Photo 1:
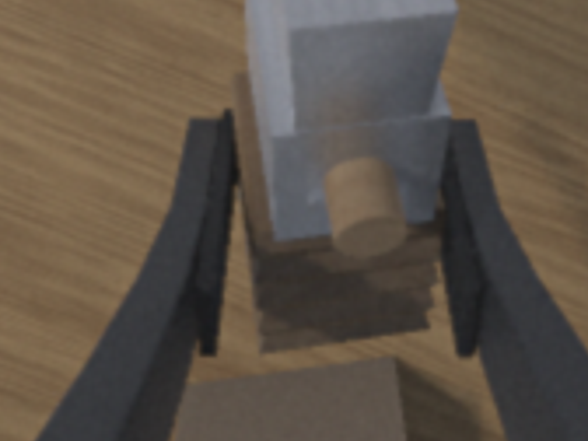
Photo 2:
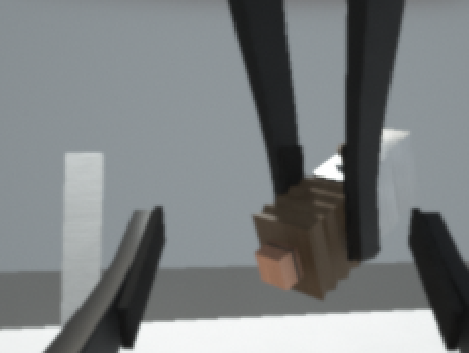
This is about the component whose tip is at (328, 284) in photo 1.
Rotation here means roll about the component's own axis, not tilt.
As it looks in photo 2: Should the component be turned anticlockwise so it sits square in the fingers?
yes

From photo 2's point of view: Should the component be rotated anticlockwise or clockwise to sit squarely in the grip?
anticlockwise

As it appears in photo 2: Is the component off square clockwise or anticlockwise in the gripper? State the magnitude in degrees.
clockwise, 9 degrees
